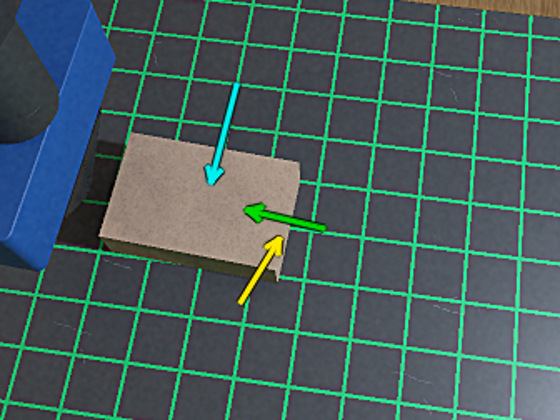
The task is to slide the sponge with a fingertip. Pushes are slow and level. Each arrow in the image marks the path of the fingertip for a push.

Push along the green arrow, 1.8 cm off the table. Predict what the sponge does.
It slides along with almost no turn.
